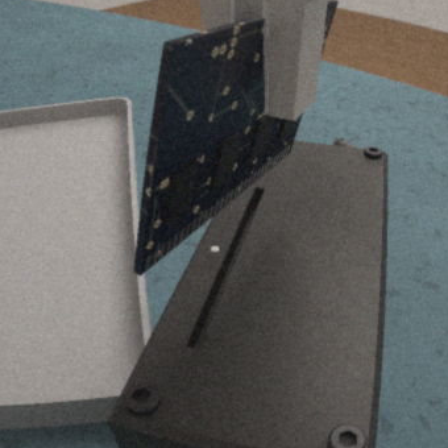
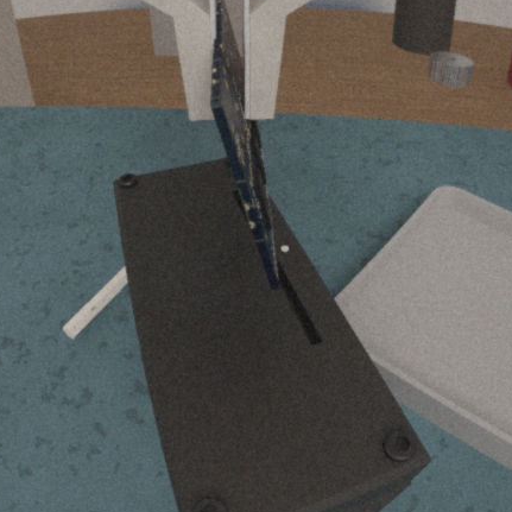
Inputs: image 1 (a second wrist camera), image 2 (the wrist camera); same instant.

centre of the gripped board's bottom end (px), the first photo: (227, 201)
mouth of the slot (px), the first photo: (232, 252)
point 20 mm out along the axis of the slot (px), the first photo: (230, 184)
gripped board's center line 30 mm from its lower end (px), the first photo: (259, 79)
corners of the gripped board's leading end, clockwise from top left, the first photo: (137, 269), (283, 152), (288, 155), (143, 274)
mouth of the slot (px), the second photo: (269, 253)
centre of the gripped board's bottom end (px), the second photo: (265, 192)
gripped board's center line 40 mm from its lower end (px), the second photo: (222, 45)
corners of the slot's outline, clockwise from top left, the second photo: (231, 190), (239, 188), (322, 340), (312, 344)
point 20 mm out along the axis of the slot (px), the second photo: (270, 193)
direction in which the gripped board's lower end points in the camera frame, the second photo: [0.26, 0.76, 0.59]
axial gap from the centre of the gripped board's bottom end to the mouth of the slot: 17.8 mm
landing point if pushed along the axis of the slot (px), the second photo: (264, 244)
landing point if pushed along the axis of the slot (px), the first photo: (228, 262)
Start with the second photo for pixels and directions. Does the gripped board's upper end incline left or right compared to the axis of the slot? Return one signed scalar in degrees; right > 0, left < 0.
-12
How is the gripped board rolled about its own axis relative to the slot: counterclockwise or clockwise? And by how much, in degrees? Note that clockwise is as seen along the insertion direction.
clockwise, 17°
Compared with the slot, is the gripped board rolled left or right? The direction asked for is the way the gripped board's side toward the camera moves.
left
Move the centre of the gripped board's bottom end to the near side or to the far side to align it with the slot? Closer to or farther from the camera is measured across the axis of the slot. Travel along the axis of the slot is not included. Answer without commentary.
near side
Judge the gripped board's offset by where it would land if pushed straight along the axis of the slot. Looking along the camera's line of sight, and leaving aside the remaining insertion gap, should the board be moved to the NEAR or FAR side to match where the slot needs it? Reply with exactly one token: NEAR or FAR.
NEAR
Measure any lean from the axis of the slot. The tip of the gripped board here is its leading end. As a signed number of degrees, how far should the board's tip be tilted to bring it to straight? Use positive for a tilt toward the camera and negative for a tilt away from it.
+4°
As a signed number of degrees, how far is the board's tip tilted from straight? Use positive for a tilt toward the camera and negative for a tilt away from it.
-4°
